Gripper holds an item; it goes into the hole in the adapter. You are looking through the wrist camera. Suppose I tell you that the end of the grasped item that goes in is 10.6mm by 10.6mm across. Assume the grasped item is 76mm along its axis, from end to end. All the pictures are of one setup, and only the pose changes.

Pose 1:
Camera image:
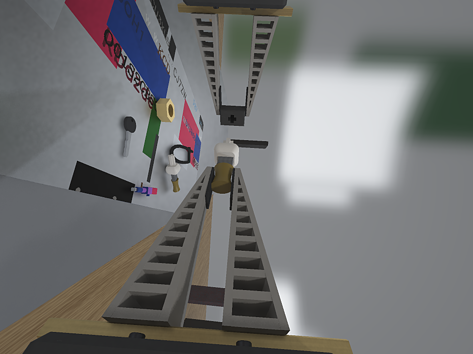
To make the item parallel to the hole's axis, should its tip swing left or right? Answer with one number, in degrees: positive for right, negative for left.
0.0
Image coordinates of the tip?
(228, 142)
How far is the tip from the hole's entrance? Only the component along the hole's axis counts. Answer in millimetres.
Unclear from this far: roughly 64 to 92 mm. A closer look would settle it.

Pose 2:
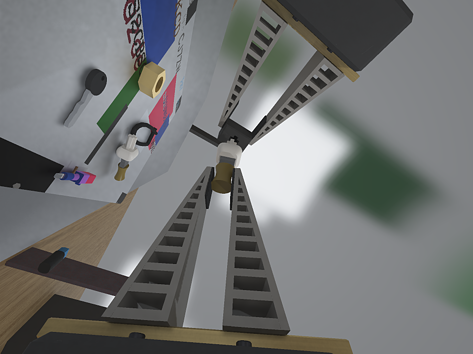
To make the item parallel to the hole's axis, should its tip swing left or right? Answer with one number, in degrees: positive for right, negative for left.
-2.9
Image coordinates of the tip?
(231, 143)
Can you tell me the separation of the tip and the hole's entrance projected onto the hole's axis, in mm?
9.8 mm

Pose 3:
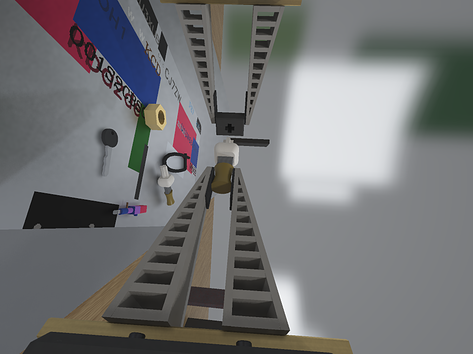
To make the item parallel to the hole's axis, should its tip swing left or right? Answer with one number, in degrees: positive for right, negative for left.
0.0
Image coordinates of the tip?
(228, 141)
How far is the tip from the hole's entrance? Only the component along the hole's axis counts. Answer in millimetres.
Unclear from this far: roughly 24 to 48 mm. A closer look would settle it.

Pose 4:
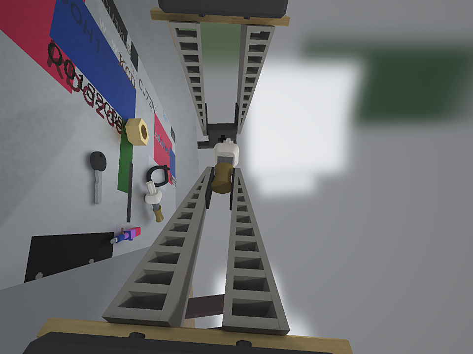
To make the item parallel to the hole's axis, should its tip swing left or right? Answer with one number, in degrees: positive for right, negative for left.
-11.2
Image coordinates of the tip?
(228, 142)
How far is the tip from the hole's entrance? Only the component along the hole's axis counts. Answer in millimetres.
Unclear from this far: roughly 19 to 43 mm. A closer look would settle it.

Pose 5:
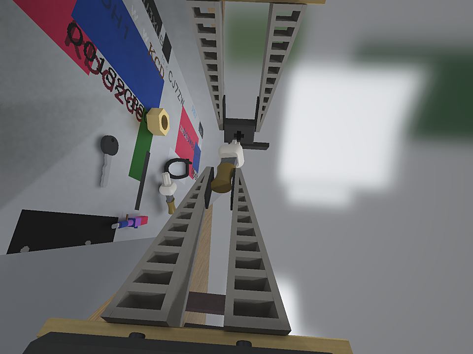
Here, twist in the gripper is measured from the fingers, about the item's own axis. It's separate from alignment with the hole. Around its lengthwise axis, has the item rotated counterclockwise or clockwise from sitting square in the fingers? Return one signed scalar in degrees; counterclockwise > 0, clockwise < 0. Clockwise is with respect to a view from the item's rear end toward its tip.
10.8
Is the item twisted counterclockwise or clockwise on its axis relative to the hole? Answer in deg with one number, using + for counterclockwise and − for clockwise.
10.9
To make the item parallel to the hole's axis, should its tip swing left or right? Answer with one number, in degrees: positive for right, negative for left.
-6.2
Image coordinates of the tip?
(235, 143)
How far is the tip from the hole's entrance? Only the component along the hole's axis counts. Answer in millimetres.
Unclear from this far: roughly 6 to 28 mm. A closer look would settle it.

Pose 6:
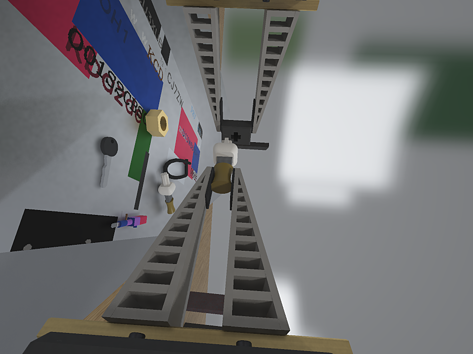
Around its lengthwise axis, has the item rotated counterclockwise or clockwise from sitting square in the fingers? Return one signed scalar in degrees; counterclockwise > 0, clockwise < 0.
0.0
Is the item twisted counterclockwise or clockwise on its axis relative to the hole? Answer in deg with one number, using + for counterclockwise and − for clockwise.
0.0
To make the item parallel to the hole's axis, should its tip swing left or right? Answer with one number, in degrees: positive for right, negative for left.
1.4
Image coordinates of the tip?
(226, 141)
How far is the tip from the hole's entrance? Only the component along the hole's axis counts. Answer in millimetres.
Unclear from this far: roughly 9 to 31 mm. A closer look would settle it.
